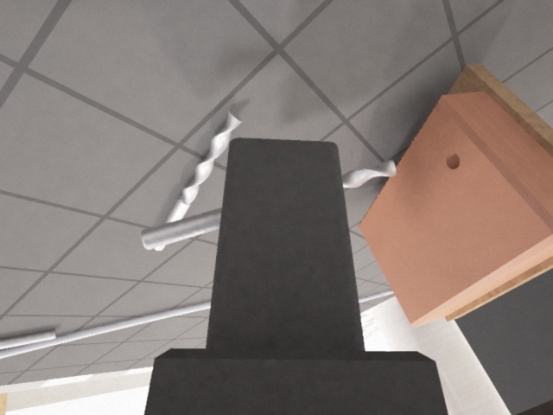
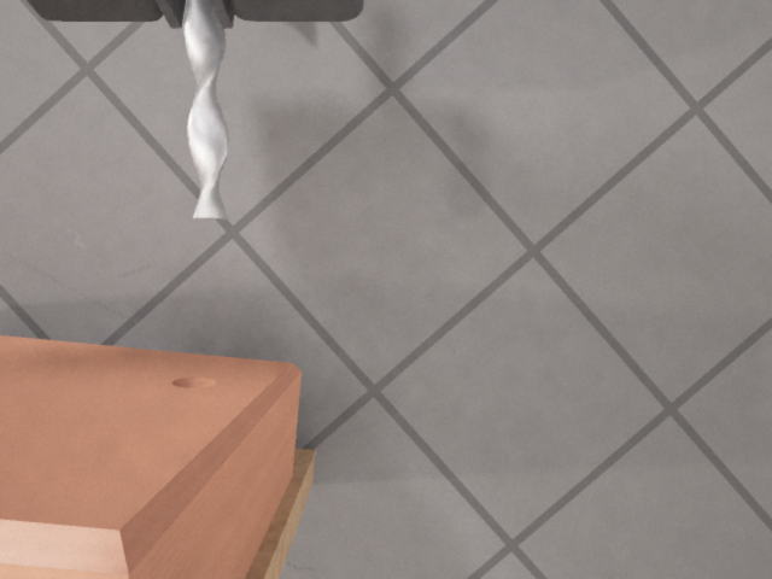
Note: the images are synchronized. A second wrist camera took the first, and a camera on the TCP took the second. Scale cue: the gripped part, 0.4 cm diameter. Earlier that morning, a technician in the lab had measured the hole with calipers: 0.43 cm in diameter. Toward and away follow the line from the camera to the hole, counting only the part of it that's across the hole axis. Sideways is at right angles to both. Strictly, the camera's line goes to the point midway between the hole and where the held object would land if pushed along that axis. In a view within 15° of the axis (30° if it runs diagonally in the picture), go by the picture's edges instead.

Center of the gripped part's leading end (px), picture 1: (393, 167)
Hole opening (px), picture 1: (452, 161)
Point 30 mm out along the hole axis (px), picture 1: (348, 179)
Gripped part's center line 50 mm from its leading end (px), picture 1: (182, 229)
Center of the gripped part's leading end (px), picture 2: (211, 218)
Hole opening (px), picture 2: (194, 382)
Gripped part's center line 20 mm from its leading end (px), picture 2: (204, 20)
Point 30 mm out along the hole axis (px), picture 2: (218, 91)
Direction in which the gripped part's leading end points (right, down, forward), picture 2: [0.00, 1.00, 0.09]
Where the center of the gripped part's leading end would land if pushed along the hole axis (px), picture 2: (198, 379)
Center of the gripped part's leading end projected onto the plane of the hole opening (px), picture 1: (449, 157)

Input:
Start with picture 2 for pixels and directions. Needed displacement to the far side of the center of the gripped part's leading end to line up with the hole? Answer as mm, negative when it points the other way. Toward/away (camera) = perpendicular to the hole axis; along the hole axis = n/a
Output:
-1

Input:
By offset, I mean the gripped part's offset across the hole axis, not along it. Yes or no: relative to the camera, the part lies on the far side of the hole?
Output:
Yes

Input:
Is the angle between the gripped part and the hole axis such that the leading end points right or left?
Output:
Right

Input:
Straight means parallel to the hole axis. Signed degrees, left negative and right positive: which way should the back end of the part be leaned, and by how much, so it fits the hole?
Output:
+6.2°

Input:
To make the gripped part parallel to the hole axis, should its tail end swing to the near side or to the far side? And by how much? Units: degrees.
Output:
Far side, 0.7°

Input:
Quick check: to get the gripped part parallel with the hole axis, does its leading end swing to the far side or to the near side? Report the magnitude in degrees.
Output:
Near side, 0.7°

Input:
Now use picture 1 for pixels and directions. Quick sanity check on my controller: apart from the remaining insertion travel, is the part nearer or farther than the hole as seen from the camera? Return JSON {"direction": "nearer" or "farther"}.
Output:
{"direction": "farther"}

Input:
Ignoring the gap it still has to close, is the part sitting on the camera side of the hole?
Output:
No

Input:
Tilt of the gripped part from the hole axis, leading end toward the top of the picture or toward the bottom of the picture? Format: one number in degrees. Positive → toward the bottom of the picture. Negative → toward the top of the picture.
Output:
-5.5

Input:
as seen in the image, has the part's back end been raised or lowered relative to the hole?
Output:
it's been lowered.
